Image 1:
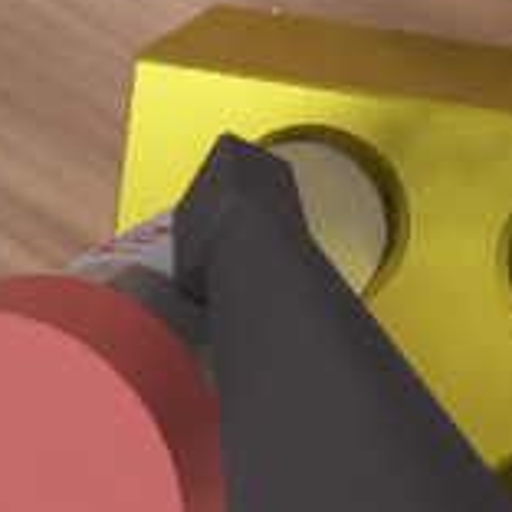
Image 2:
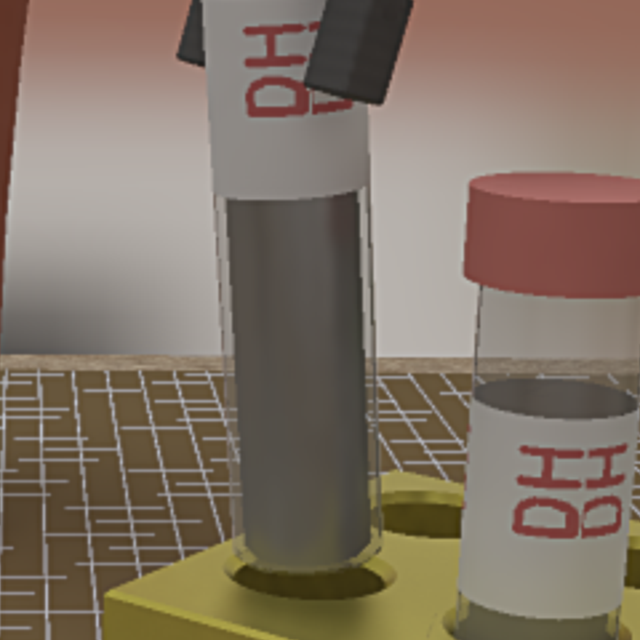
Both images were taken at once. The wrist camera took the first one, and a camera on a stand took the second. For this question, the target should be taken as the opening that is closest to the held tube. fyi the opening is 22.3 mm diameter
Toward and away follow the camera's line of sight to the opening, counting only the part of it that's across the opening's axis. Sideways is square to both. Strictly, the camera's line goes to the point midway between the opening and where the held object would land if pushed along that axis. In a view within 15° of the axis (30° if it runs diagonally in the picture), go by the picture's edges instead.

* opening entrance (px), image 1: [312, 219]
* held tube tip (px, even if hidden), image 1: [302, 225]
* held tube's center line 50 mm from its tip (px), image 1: [208, 311]
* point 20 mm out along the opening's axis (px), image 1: [291, 260]
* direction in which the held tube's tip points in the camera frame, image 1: [0.26, -0.01, 0.96]
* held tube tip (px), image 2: [307, 552]
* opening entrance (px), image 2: [309, 570]
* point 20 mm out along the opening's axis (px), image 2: [315, 439]
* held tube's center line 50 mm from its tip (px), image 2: [292, 213]
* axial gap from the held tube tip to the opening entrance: 3 mm
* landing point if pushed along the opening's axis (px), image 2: [306, 572]
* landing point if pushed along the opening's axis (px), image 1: [305, 219]

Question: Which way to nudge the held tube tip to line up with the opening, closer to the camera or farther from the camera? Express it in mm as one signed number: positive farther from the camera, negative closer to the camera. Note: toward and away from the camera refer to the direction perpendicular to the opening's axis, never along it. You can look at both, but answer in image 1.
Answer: 0

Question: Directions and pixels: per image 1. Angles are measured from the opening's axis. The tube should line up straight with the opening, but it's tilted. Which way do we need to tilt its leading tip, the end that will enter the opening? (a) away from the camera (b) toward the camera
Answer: b

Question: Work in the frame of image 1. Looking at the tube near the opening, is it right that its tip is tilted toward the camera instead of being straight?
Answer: No

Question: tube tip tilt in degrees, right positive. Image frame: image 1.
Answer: 5

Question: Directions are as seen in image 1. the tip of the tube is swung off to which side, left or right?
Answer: right

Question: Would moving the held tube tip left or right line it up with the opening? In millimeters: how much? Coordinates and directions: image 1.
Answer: right, 1 mm

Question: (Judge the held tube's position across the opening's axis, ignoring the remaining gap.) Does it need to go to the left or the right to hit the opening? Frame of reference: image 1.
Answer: right

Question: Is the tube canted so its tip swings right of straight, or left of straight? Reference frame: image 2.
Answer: Right
